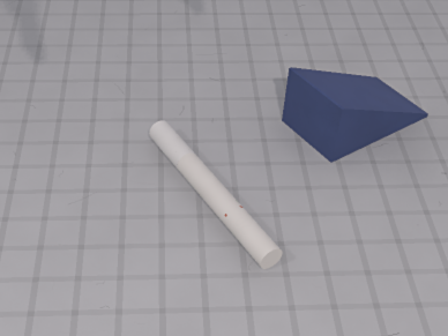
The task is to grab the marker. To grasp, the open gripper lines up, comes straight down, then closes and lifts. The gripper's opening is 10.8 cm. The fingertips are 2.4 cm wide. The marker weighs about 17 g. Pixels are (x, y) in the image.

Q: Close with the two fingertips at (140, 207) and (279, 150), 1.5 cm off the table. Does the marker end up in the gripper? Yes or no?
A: No
